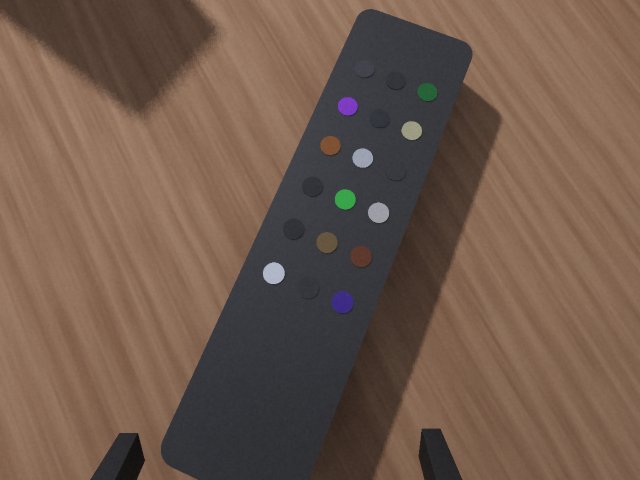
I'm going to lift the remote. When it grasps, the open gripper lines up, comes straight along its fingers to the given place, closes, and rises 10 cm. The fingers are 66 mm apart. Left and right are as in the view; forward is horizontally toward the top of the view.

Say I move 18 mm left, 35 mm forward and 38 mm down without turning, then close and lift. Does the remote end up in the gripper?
No.
